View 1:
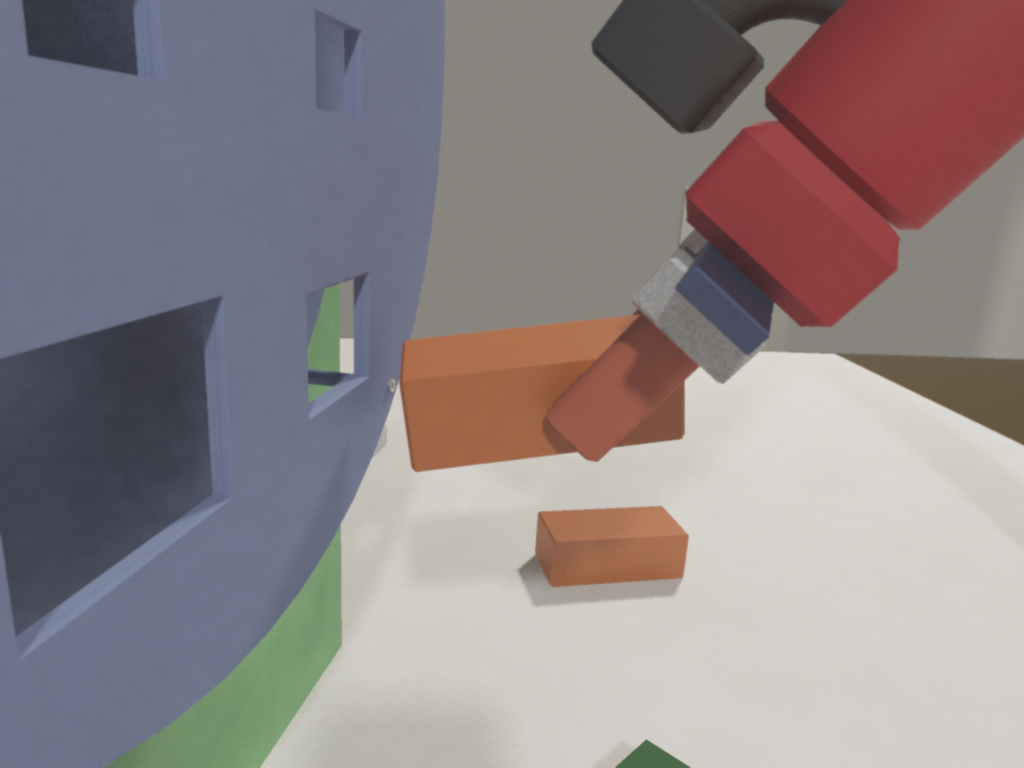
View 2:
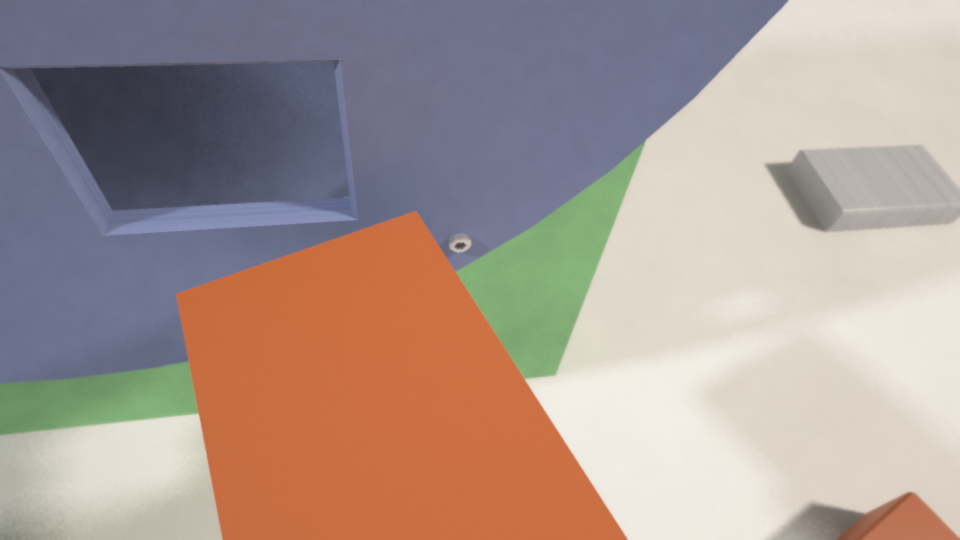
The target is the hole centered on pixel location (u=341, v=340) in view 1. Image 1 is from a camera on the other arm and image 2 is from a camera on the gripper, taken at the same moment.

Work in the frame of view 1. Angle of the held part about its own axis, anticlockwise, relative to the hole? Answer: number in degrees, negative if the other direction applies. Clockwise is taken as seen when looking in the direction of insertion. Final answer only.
+5

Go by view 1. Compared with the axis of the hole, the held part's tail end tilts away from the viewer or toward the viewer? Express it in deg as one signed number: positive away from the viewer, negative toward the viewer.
+14

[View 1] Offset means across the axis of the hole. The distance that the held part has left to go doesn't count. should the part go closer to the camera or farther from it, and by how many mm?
closer to the camera, 18.9 mm

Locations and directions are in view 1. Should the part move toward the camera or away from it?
toward

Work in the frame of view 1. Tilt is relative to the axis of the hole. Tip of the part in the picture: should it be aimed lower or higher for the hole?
higher

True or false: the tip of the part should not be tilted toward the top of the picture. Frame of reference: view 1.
False
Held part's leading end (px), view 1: x=406, y=403
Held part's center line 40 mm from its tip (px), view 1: x=543, y=387
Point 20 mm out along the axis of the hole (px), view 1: x=413, y=347
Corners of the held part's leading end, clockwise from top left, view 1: x=402, y=345, x=412, y=419, x=411, y=467, x=399, y=384
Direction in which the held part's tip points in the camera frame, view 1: [-0.99, 0.12, -0.08]
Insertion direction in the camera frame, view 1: [-0.98, -0.11, 0.16]
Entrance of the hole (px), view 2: x=209, y=156
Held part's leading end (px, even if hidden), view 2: x=321, y=303
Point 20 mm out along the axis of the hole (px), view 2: x=193, y=263
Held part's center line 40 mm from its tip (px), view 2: x=411, y=523
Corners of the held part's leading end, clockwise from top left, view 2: x=186, y=290, x=407, y=214, x=424, y=313, x=242, y=385
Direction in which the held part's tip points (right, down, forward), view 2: [-0.44, -0.64, 0.63]
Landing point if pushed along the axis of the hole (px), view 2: x=321, y=238
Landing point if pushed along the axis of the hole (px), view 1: x=360, y=397

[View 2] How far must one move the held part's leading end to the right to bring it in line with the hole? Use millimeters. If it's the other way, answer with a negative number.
-17.8

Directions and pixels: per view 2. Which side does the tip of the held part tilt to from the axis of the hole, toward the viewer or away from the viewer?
Away

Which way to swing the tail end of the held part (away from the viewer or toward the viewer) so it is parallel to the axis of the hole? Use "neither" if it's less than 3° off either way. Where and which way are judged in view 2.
Away
